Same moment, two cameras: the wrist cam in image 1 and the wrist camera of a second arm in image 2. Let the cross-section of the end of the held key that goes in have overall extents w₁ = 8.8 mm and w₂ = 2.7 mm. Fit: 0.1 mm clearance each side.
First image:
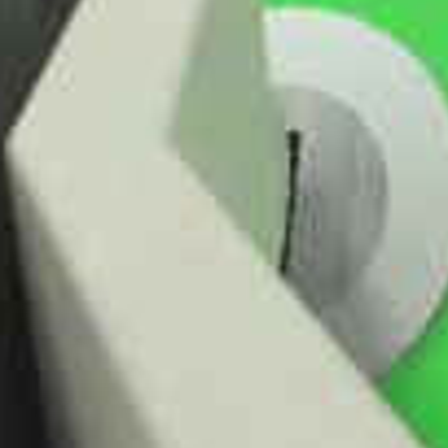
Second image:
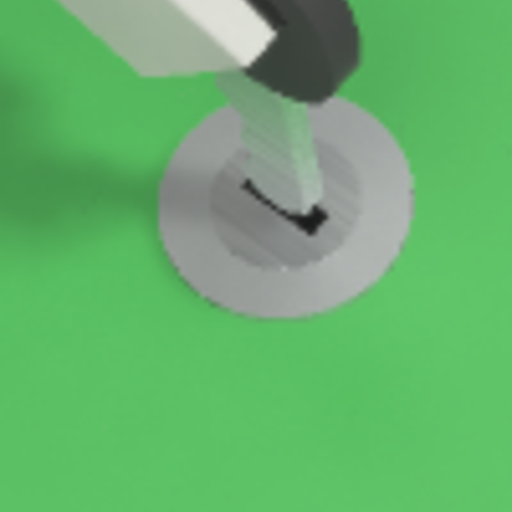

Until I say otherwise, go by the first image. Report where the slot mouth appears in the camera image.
[271, 204]
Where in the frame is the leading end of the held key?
[267, 199]
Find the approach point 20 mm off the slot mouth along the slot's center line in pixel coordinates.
[194, 139]
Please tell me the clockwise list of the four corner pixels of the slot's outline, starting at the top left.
[256, 130], [301, 130], [286, 281], [239, 281]
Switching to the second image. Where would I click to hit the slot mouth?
[285, 201]
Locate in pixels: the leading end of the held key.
[282, 193]
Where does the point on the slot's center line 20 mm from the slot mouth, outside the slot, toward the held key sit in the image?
[261, 100]
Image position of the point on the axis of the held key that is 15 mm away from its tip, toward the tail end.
[265, 118]
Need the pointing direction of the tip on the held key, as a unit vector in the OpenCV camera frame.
[0.01, 0.44, 0.90]
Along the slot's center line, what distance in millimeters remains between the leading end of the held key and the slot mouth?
1.8 mm
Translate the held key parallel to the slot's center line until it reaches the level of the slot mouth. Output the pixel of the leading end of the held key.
[284, 201]
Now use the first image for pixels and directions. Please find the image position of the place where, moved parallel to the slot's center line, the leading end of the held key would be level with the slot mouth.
[272, 204]
